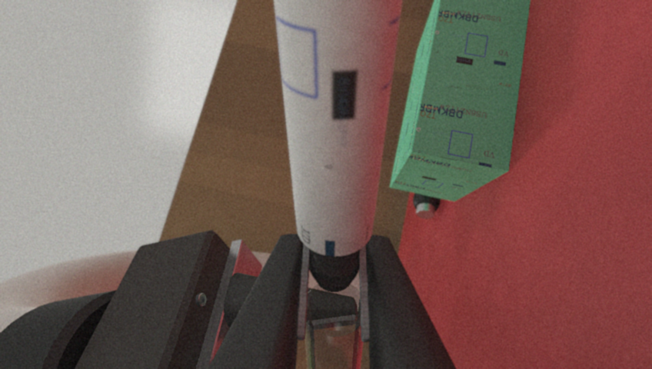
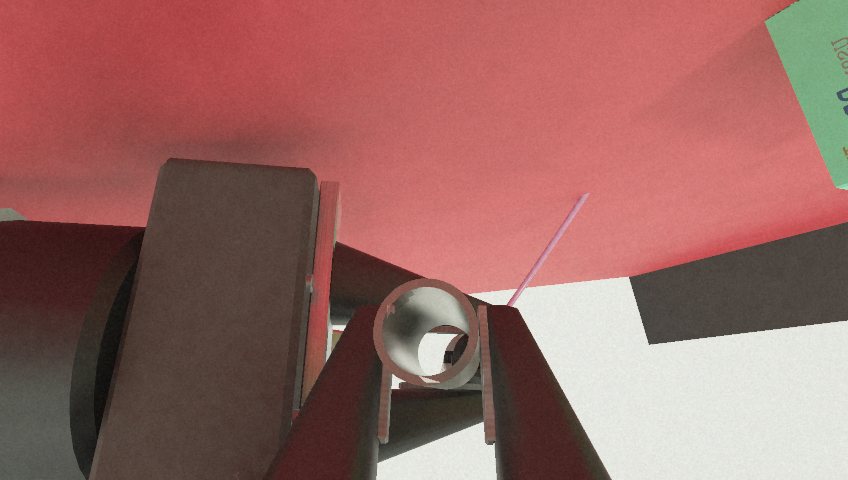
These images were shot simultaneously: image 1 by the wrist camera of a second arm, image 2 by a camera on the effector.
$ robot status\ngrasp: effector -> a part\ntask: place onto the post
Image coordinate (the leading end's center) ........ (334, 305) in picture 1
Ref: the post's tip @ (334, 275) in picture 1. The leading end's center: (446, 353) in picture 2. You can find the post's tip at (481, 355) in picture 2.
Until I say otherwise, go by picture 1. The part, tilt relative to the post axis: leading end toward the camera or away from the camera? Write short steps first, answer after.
Leading end at (334, 305)
30 mm back along its center line: (333, 355)
If it were straight, that would be at (333, 347)
The difference has a component of 8.4 px toward the camera
At about 2.86 px/mm, that's 8.4 / 2.86 = 2.9 mm
Its back end leans asin(2.9 / 30) = 6° that way, so its leading end points away from the camera
So: Away

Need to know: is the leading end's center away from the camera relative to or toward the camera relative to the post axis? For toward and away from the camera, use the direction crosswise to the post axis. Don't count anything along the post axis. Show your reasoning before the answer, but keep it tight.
Leading end at (334, 305), post at (334, 275)
Gap along the axis ≈ 1.1 mm
Pushed straight on, it lands at (334, 304)
Its miss has a component of 29.0 px toward the camera
Scale that way ≈ 2.86 px/mm
Offset = 29.0 / 2.86 = 10.1 mm
So: Toward
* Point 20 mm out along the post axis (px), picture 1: (333, 305)
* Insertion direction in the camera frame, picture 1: [-0.01, -0.74, -0.67]
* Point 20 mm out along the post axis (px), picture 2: (488, 348)
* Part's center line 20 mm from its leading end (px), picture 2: (439, 346)
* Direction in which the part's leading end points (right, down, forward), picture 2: [0.12, 0.33, 0.94]
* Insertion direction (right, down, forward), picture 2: [0.02, 0.33, 0.94]
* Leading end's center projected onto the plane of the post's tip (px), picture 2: (445, 353)

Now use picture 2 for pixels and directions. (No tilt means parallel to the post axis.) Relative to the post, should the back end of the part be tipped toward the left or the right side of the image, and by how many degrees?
Toward the right side, 6 degrees

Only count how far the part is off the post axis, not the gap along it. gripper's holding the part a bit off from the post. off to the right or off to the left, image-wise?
to the left

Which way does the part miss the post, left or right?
left
